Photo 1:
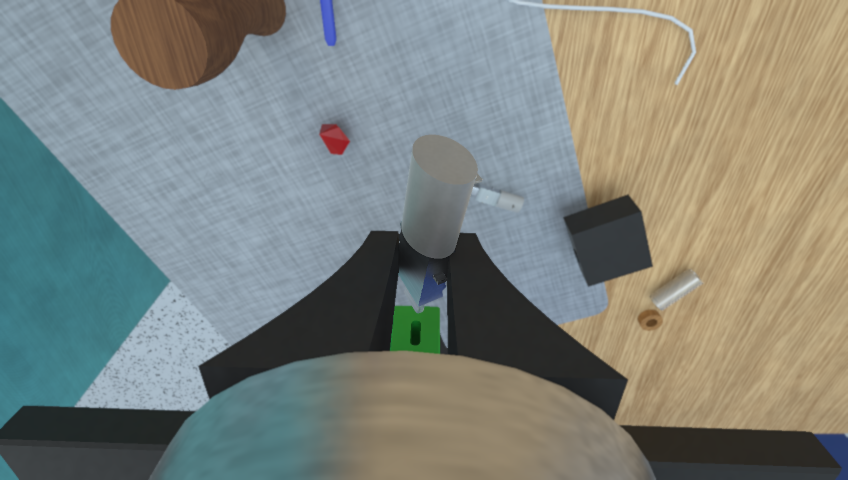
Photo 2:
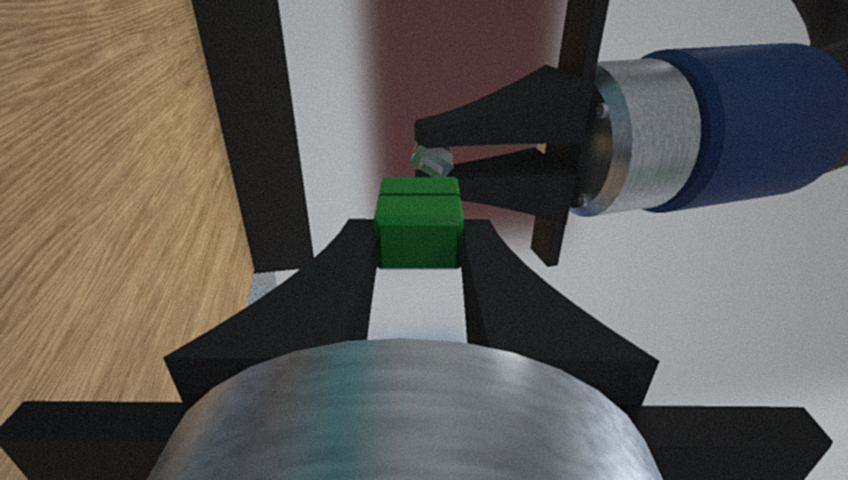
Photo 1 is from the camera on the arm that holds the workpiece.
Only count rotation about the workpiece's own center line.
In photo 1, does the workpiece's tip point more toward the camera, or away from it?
Away

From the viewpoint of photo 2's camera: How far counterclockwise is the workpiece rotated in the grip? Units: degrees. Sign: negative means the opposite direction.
-31.3
